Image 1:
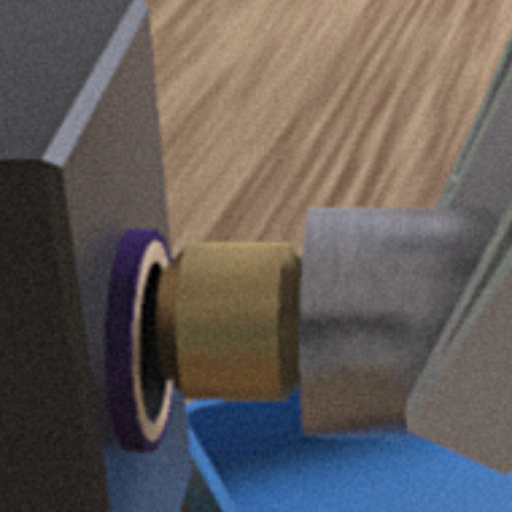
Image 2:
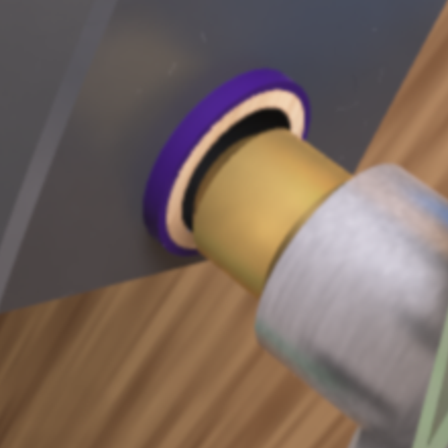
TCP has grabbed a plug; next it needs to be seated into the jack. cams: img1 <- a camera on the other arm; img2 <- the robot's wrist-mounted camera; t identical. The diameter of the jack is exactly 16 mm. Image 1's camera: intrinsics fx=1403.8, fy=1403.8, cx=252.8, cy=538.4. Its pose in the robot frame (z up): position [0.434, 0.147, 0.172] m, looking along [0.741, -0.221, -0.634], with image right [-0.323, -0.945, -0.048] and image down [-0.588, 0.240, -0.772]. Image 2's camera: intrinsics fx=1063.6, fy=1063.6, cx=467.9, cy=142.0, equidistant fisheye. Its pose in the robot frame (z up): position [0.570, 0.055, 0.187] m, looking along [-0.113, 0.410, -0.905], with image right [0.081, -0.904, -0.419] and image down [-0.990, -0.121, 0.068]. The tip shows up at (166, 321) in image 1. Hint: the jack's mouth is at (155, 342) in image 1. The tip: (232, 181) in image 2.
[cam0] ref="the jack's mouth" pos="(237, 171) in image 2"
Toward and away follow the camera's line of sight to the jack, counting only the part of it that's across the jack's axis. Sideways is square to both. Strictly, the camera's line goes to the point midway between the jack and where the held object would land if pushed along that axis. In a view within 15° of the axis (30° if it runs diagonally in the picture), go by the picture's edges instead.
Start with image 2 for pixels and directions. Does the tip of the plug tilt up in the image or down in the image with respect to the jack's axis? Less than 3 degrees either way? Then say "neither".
neither

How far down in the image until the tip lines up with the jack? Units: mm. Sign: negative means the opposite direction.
-1.2

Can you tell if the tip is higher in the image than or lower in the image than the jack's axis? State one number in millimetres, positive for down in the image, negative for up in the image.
1.2

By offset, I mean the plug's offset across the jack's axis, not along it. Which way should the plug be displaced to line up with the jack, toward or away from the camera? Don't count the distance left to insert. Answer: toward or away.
away

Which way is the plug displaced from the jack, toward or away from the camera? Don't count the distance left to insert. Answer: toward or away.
toward

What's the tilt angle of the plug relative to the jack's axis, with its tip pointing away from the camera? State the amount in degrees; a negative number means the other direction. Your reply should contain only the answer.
0.8
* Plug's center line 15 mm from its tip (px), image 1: (319, 323)
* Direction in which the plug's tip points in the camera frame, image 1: [-0.99, -0.03, 0.11]
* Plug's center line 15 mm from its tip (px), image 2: (342, 266)
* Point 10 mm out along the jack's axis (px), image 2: (306, 227)
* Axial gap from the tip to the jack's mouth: 1.4 mm
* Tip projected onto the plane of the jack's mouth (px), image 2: (223, 174)
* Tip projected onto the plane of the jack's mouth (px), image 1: (152, 321)

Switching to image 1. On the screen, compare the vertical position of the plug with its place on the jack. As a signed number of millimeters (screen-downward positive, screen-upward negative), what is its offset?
-2.0 mm
